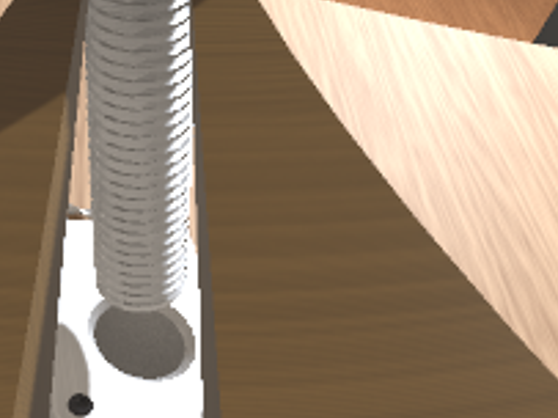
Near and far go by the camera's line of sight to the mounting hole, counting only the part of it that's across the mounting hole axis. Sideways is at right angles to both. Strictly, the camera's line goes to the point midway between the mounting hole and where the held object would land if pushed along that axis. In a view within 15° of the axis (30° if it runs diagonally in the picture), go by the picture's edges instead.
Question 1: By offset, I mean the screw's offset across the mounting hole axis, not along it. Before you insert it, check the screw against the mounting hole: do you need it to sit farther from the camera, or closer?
Closer
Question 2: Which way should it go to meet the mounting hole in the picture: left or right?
Right
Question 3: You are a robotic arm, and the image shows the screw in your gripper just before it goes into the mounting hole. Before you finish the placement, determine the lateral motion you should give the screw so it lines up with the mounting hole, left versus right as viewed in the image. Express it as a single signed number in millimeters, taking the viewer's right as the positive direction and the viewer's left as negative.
+7 mm
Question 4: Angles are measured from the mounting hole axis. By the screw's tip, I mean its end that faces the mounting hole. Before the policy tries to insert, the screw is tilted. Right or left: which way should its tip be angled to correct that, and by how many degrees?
Left, 18 degrees
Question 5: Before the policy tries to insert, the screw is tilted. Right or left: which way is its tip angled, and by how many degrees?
Right, 18 degrees
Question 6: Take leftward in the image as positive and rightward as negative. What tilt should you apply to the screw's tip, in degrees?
18°
